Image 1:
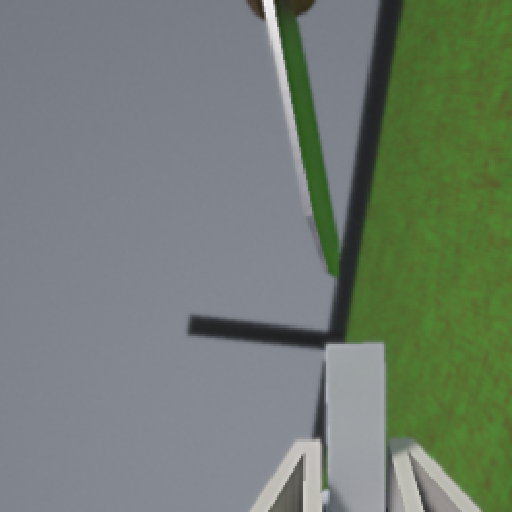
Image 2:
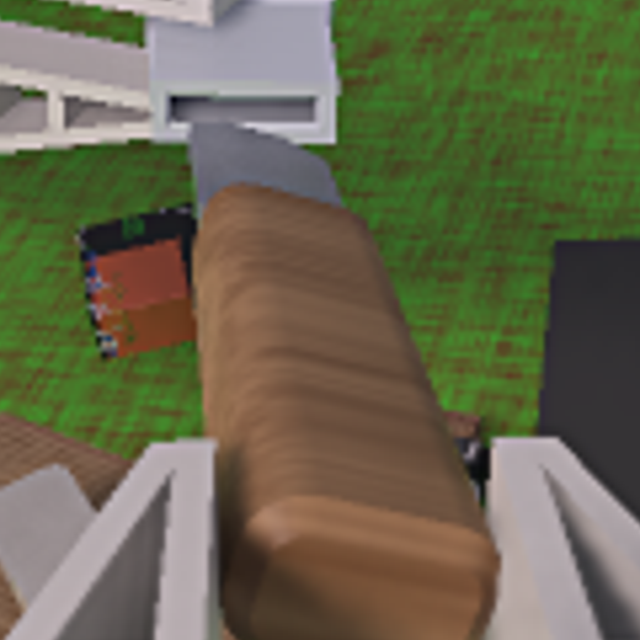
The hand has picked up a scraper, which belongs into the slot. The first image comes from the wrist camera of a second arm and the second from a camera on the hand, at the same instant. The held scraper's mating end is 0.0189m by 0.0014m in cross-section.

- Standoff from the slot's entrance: 13.5 mm
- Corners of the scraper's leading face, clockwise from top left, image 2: (225, 120), (284, 137), (283, 142), (224, 125)
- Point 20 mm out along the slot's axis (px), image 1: (349, 234)

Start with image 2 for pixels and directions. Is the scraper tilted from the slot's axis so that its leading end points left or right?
Left
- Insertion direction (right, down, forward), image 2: [-0.05, -0.67, 0.74]

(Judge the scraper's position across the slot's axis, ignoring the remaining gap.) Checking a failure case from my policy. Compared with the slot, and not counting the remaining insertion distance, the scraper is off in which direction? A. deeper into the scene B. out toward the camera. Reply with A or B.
B

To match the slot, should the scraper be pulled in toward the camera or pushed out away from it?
Pushed out

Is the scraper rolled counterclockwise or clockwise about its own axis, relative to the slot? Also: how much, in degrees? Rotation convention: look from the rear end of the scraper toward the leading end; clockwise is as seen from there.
Clockwise, 15°

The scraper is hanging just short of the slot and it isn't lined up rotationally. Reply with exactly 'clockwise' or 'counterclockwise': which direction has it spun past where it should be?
clockwise
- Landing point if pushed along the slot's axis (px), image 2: (252, 90)
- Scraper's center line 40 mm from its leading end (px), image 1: (287, 38)
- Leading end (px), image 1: (331, 274)
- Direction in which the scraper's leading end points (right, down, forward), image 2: [-0.10, -0.53, 0.84]

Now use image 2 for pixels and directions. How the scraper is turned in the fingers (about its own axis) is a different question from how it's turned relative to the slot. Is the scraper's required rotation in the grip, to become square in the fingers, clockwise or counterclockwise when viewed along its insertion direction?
Counterclockwise

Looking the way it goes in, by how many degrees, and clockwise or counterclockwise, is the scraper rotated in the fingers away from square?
It's rotated 17° clockwise away from square.
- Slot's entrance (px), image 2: (244, 112)
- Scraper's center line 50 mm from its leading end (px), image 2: (283, 257)
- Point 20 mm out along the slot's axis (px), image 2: (246, 175)
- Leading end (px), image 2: (254, 131)
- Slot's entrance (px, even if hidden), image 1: (351, 348)

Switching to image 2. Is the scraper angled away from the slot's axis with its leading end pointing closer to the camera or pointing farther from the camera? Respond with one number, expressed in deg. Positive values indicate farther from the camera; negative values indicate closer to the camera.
+10
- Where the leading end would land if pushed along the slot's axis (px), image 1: (333, 349)
